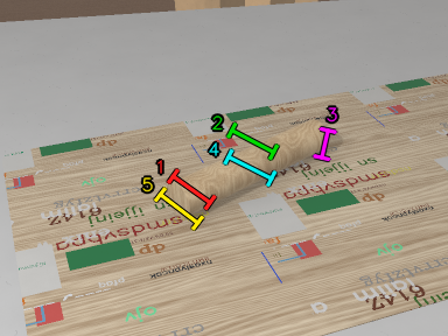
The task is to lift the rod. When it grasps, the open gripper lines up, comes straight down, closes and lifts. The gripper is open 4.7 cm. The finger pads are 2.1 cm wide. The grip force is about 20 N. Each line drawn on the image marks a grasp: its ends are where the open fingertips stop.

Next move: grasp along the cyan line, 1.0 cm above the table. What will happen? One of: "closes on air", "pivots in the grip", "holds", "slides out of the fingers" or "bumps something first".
holds
